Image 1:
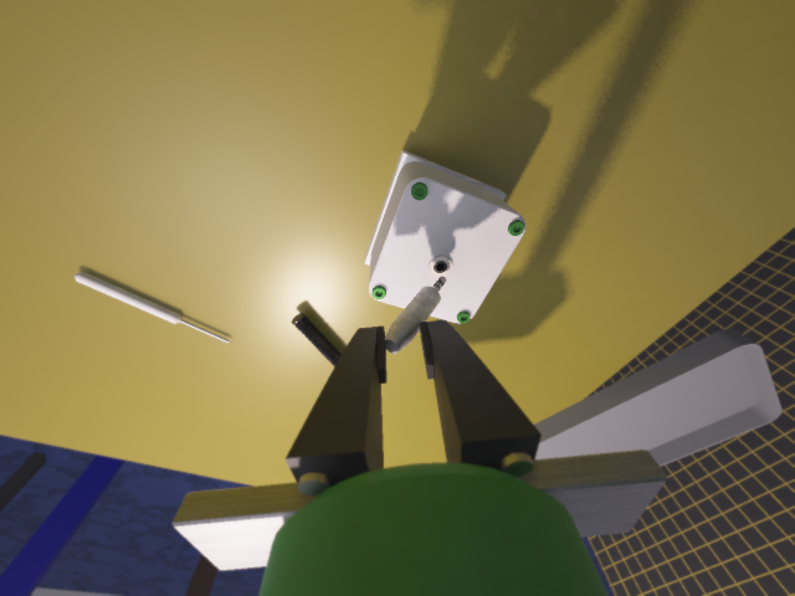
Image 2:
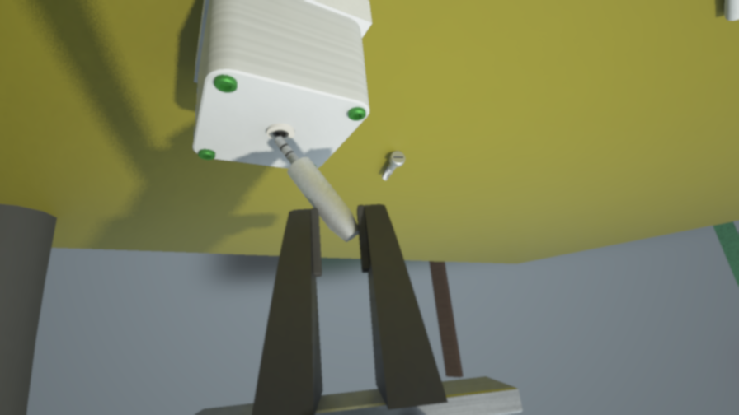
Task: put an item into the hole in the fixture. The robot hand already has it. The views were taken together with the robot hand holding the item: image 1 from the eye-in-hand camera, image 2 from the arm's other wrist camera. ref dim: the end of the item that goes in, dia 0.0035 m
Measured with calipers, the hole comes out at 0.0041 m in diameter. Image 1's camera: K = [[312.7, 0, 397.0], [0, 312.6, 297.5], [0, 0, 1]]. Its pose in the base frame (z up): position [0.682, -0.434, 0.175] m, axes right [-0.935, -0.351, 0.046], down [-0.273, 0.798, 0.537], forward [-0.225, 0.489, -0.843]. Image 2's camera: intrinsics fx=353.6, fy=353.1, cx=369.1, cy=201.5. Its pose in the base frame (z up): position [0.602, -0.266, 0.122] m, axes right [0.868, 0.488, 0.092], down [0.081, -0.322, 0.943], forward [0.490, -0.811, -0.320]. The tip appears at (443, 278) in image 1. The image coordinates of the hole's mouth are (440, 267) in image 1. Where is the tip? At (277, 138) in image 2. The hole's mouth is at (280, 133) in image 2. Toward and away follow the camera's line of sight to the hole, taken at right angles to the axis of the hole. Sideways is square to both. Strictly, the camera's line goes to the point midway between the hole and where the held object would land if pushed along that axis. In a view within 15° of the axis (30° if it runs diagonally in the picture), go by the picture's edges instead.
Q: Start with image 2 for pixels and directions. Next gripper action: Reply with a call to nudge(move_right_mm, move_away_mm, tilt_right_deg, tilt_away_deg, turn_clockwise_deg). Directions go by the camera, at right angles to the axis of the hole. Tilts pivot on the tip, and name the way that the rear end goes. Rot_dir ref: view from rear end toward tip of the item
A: nudge(1.2, 3.7, -31, 9, 0)
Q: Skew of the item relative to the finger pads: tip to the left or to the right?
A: left
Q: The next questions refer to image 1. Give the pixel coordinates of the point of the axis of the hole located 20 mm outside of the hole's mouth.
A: (448, 290)
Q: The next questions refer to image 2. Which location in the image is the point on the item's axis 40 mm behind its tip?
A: (341, 221)
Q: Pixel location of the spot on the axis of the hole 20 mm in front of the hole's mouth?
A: (281, 182)
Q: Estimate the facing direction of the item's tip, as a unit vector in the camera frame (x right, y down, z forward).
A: [-0.61, -0.75, 0.26]
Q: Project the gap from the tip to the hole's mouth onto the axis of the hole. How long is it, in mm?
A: 4 mm
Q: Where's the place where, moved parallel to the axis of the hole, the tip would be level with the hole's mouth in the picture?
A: (277, 128)
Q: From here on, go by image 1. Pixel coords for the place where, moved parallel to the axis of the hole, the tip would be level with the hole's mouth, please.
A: (441, 274)
